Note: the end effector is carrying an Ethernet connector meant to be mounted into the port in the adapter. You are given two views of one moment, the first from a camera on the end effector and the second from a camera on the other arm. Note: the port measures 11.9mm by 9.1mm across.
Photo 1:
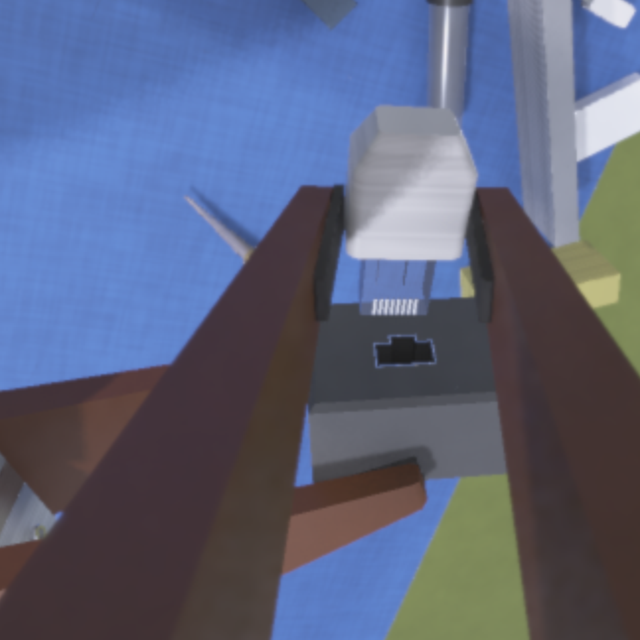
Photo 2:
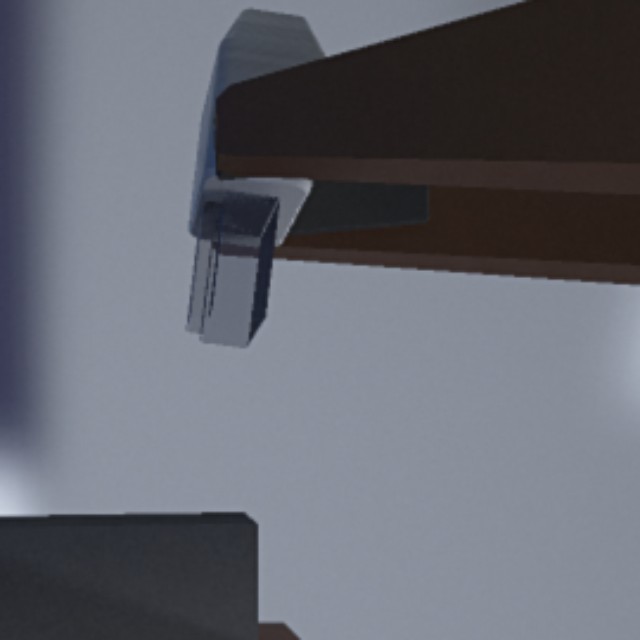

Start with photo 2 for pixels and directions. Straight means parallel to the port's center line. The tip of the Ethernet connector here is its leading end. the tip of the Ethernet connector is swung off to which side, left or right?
left
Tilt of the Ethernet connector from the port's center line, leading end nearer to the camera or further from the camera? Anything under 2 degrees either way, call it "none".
Nearer
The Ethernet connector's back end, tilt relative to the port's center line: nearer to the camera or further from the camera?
Further
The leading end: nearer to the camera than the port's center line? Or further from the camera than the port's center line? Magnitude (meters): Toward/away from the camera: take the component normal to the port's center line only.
Nearer, 0.0027 m
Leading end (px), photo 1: (391, 302)
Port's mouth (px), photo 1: (404, 353)
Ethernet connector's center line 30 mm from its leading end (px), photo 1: (411, 158)
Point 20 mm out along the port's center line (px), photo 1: (405, 273)
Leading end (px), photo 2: (230, 332)
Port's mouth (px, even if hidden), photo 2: (126, 517)
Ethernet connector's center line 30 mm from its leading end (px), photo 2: (258, 97)
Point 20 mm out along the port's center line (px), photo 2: (123, 364)
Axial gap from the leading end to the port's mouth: 0.0232 m
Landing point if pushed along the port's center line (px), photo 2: (231, 514)
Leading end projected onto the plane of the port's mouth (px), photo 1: (391, 401)
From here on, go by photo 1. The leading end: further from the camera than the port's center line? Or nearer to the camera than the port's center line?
Nearer
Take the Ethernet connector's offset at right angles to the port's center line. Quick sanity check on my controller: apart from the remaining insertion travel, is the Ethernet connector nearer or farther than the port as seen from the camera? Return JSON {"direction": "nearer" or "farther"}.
{"direction": "nearer"}
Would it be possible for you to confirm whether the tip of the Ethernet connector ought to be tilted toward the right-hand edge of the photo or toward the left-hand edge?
It ought to be tilted toward the right-hand edge.
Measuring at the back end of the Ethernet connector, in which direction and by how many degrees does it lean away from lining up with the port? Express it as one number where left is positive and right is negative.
-6°
